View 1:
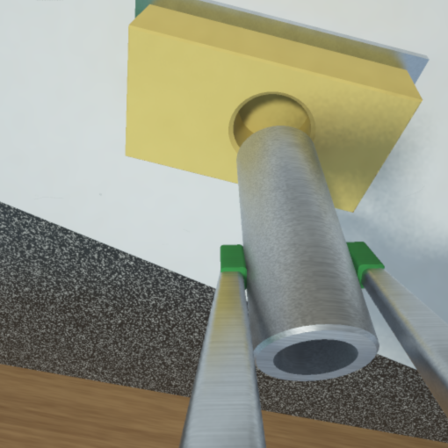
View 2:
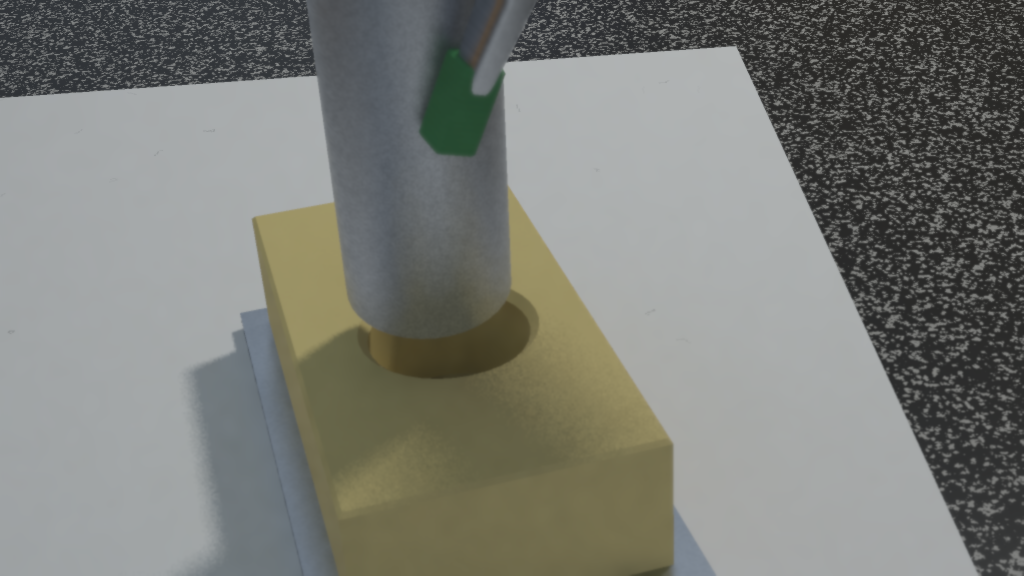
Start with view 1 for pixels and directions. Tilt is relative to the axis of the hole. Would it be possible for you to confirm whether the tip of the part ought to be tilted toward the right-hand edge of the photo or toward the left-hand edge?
It ought to be tilted toward the right-hand edge.
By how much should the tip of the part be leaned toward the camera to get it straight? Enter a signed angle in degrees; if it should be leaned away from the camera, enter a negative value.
-3°
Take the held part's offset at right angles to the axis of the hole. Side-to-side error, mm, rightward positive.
3.0 mm
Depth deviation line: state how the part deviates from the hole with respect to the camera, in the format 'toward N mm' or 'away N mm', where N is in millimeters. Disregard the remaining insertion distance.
away 4.8 mm
